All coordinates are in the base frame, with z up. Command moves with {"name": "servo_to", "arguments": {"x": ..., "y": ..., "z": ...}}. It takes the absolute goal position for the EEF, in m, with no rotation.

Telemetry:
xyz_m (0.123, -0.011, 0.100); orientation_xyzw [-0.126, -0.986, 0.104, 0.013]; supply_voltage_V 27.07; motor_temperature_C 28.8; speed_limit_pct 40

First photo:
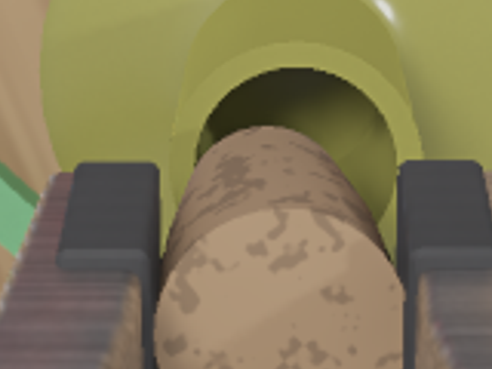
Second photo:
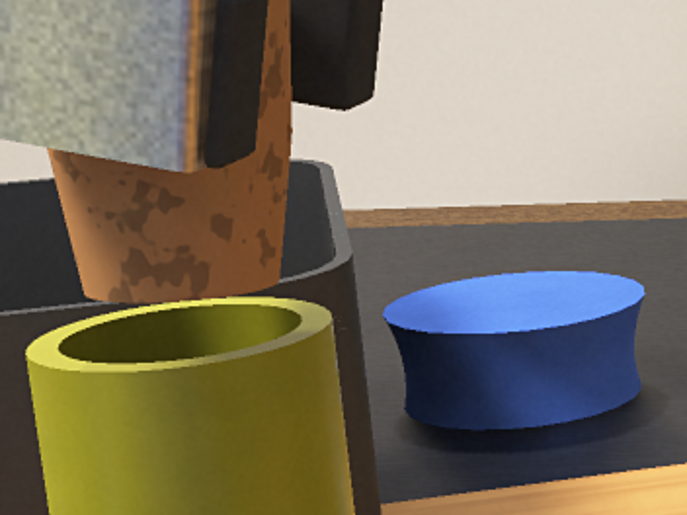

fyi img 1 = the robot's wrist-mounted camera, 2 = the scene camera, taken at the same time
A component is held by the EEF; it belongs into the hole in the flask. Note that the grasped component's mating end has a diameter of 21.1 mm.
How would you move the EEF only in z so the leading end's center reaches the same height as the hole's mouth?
{"name": "servo_to", "arguments": {"x": 0.123, "y": -0.011, "z": 0.095}}
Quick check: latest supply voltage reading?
27.07 V
